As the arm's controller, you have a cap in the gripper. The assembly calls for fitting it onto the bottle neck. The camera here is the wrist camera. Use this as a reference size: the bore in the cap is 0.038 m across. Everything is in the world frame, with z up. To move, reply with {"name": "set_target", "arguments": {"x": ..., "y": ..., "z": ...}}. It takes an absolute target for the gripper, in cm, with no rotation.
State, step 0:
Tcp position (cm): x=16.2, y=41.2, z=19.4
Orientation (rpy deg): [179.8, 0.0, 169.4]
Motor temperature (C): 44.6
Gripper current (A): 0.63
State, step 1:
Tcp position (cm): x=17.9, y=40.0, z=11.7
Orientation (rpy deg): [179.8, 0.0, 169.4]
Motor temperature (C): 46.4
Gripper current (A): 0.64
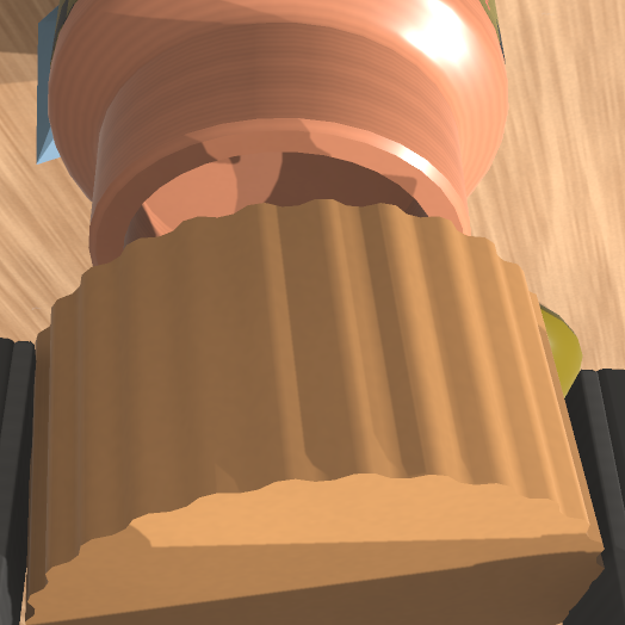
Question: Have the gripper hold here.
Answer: {"name": "set_target", "arguments": {"x": 17.9, "y": 40.0, "z": 11.7}}
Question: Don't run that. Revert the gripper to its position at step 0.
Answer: {"name": "set_target", "arguments": {"x": 16.2, "y": 41.2, "z": 19.4}}
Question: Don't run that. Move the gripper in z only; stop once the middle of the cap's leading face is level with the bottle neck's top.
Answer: {"name": "set_target", "arguments": {"x": 17.9, "y": 40.0, "z": 10.2}}
